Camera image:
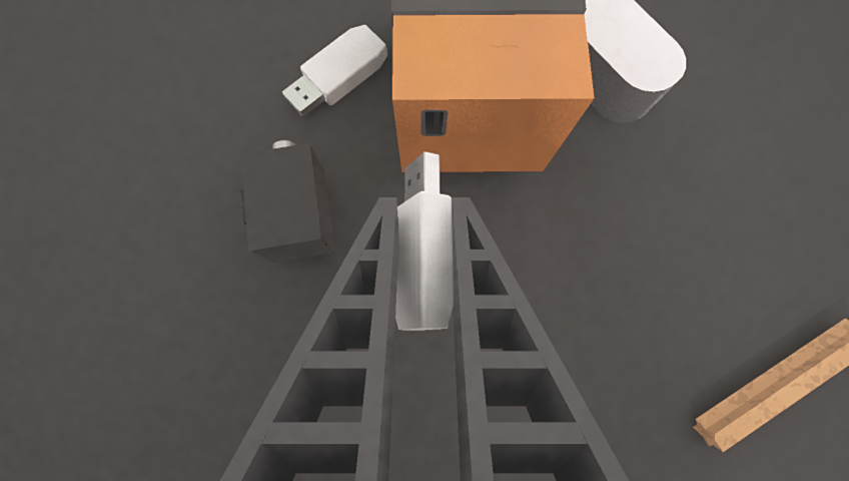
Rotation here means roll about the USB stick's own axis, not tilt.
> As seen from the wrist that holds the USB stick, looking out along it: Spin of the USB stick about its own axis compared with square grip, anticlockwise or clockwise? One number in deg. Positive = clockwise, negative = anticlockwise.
28
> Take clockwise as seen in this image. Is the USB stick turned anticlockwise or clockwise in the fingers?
Clockwise
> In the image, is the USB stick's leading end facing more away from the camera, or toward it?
Away
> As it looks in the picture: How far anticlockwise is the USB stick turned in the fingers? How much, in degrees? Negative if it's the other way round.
-28
